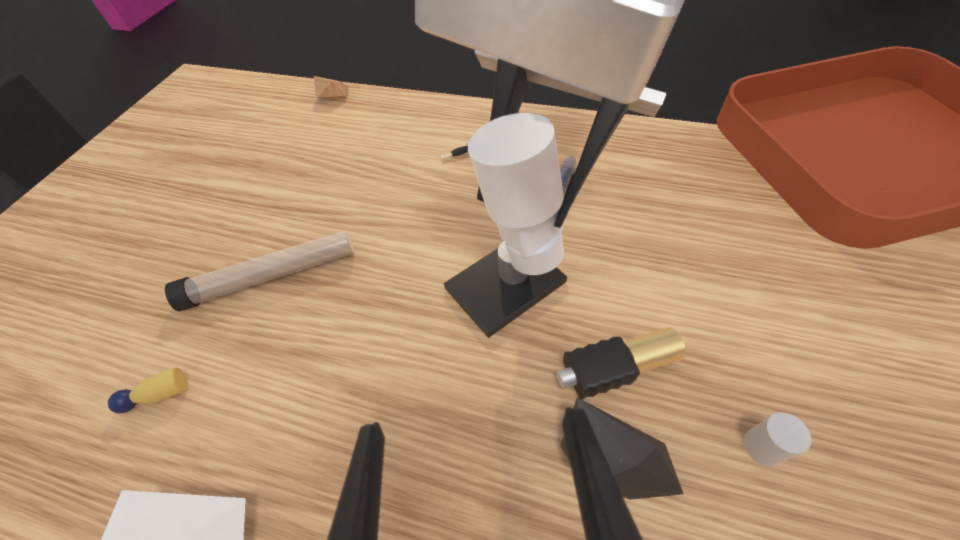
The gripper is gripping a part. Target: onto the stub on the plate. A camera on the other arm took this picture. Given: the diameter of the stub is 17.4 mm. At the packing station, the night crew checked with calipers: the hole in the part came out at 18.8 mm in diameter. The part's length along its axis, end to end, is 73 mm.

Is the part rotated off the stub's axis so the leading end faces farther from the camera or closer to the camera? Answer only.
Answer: closer

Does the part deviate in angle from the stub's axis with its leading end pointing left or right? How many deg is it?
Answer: 11° right

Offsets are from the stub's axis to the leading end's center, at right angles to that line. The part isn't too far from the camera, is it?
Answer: No, it isn't.

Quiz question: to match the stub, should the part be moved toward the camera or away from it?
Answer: Away from it

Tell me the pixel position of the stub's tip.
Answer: (513, 250)

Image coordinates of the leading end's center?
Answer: (536, 254)

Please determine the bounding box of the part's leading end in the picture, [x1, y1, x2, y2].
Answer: [510, 234, 564, 275]

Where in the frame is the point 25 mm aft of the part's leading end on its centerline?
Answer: (529, 220)

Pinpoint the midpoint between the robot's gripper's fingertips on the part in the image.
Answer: (518, 213)

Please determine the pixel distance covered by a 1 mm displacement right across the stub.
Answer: 1.8

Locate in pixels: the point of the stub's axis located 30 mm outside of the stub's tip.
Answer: (513, 213)

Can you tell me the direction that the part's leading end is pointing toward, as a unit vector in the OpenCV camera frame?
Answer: [0.25, 0.64, 0.73]

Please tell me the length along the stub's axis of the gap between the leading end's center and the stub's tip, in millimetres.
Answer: 3

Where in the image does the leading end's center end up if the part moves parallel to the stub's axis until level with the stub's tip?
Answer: (536, 257)

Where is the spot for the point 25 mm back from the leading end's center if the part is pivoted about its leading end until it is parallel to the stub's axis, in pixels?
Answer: (539, 223)

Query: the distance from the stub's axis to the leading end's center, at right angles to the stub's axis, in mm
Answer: 13
